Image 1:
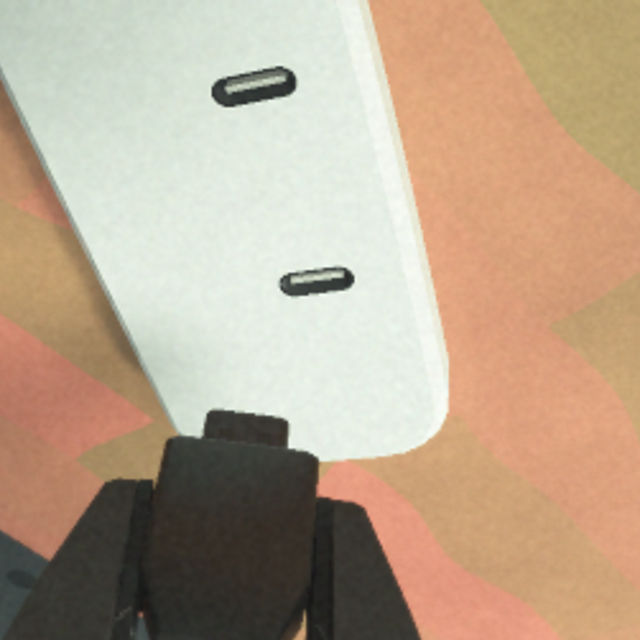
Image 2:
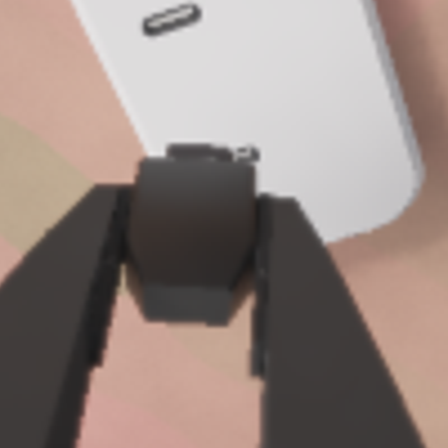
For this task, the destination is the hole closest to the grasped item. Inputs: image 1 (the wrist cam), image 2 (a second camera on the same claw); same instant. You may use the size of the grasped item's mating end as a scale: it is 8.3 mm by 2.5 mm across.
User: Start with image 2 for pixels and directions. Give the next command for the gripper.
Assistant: Swing the grasped item's rear end 4° right, pivoting on its leading end. Turn it 22° counterclockwise, as seen from its rear end. Move the grasped item 3.4 mm left and 3.4 mm towards the camera. Then slide it straight in.
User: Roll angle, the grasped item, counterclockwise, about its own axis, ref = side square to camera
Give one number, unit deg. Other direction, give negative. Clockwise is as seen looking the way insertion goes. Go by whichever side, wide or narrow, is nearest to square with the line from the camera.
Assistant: +2
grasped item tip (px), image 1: (248, 420)
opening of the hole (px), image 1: (316, 281)
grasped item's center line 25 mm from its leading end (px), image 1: (217, 633)
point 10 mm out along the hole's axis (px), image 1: (305, 331)
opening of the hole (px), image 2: (171, 20)
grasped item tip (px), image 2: (199, 150)
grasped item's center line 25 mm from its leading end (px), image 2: (188, 290)
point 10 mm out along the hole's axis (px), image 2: (171, 53)
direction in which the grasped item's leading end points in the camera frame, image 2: [0.03, -0.59, 0.81]
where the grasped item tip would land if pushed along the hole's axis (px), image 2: (194, 40)
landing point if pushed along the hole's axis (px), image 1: (290, 255)
